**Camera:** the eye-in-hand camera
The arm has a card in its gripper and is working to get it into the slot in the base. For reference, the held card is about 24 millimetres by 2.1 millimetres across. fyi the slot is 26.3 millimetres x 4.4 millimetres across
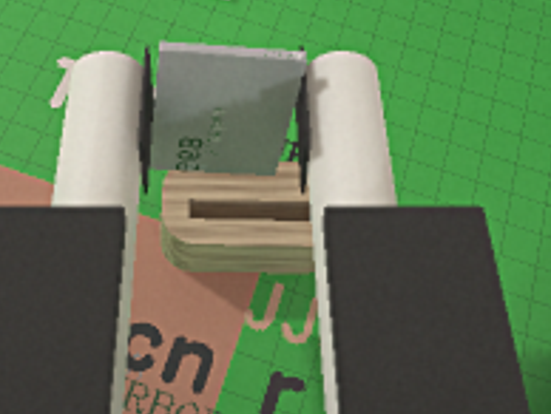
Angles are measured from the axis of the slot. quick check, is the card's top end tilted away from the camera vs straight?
yes

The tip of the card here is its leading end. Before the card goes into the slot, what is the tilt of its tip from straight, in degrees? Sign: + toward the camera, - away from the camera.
+8.7°

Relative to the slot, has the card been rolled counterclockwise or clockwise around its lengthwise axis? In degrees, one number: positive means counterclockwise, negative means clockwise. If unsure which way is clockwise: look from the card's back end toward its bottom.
-0.5

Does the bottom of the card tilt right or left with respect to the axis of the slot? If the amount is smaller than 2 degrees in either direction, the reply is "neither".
neither
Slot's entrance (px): [252, 210]
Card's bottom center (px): [211, 168]
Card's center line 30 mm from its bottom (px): [232, 58]
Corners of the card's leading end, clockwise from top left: [148, 160], [274, 167], [275, 176], [147, 169]
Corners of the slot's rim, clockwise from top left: [188, 199], [315, 201], [317, 221], [188, 218]
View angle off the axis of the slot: 26.5 degrees
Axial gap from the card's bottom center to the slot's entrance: 0.0167 m
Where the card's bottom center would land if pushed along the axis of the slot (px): [206, 207]
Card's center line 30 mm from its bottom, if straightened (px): [224, 79]
